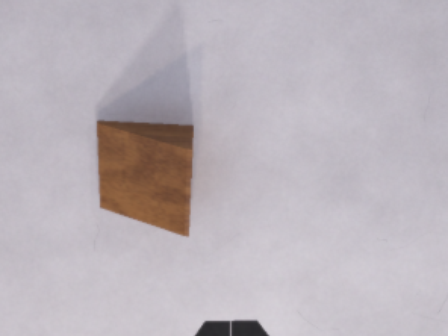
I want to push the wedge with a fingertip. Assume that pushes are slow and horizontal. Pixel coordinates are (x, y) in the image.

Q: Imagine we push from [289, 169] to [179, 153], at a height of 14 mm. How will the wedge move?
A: It slides, and turns counterclockwise by about 20° (seen from above).
